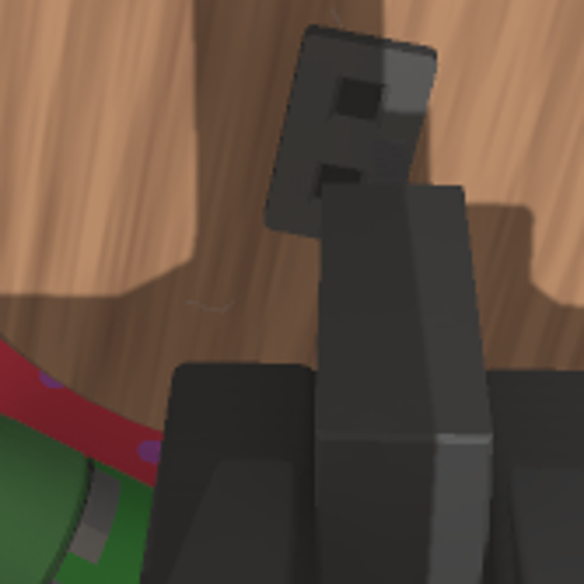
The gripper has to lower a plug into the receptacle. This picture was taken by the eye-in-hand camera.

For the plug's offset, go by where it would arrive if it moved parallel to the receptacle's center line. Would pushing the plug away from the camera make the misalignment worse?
No
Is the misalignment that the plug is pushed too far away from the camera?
No
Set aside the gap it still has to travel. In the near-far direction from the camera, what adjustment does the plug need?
Move it farther from the camera.
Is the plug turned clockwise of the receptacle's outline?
No.
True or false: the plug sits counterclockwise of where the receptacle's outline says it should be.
True.
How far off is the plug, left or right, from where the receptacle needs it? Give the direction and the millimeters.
3.0 mm right
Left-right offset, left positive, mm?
-3.0 mm
